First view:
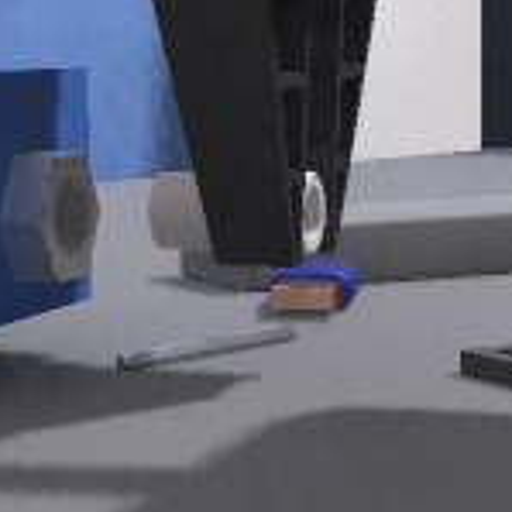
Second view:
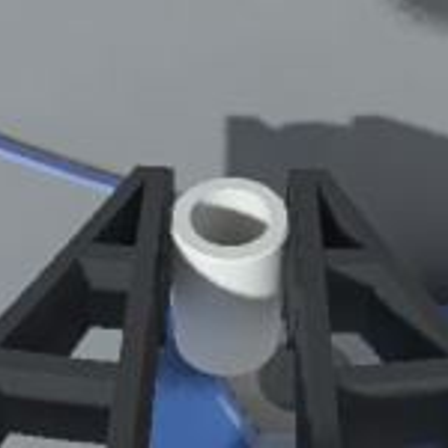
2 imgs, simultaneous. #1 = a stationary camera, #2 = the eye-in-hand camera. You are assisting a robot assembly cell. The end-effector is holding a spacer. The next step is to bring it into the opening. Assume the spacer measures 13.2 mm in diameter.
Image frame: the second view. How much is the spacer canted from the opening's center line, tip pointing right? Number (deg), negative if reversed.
0.0
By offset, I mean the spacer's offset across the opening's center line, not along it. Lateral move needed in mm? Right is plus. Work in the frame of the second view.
11.1 mm
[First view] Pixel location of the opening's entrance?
[72, 216]
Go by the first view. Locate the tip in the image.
[163, 210]
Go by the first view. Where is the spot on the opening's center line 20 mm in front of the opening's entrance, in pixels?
[185, 218]
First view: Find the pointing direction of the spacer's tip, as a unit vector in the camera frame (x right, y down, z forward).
[-0.85, -0.02, 0.53]
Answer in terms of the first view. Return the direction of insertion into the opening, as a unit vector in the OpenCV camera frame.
[-0.85, -0.02, 0.53]
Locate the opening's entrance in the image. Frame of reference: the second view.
[306, 375]
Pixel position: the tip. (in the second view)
[226, 334]
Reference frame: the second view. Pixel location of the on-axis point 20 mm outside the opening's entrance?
[318, 301]
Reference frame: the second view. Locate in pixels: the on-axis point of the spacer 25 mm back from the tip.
[229, 220]
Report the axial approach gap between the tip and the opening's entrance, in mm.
11.7 mm
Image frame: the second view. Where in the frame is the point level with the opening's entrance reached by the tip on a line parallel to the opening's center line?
[225, 375]
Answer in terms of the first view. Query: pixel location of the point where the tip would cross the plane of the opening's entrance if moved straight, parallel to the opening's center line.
[99, 208]
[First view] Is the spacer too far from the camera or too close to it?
Too far from the camera, by 11.0 mm.
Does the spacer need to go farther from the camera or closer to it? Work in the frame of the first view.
Closer to the camera, by 11.0 mm.
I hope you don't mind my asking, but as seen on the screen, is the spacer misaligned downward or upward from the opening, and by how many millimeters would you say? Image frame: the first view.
Upward, 1.3 mm
